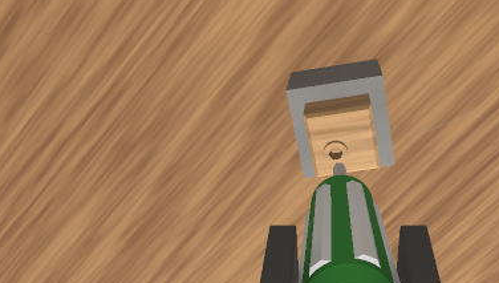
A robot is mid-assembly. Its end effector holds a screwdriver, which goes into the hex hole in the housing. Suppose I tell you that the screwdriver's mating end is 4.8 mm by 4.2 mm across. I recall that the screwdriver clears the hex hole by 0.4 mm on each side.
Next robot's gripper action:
Swing the screwdriver's back end 12° away from the viewer, pivoting on its tip. Twist it 9° anticlockwise, as seen from its back end. Move the screwdriver 1 mm to the left. Then slide it straight in.
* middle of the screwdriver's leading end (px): x=339, y=168
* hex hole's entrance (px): x=335, y=153
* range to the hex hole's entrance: 18.3 cm
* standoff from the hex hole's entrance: 12 mm
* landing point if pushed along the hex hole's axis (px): x=338, y=153
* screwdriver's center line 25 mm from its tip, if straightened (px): x=340, y=206
